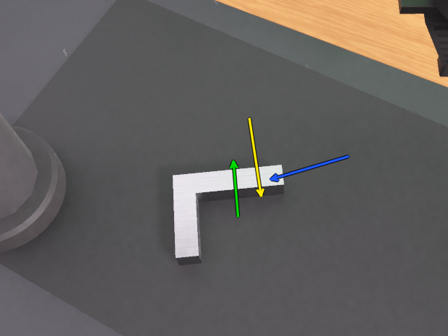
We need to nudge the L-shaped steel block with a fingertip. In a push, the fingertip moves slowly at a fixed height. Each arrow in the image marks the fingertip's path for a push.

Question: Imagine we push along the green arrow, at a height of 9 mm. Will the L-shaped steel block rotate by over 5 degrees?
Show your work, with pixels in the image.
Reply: The push goes from [238, 216] to [233, 161].
In the image, it goes mostly up.
The center of mass is at [213, 200].
The push's line passes right of the center of mass.
Pushing up, right of the center of mass, turns it counterclockwise.
Answer: Yes.
